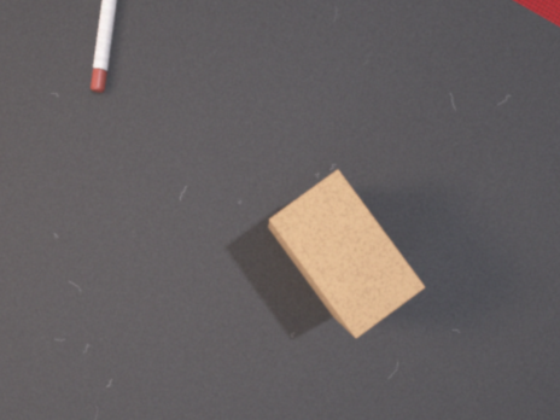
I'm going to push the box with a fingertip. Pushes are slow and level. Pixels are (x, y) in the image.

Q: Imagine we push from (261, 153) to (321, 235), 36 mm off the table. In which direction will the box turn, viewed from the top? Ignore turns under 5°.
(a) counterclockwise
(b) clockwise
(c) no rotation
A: c

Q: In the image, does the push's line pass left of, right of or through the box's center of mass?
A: Through it

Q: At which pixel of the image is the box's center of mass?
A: (335, 253)

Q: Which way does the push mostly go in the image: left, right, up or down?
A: down
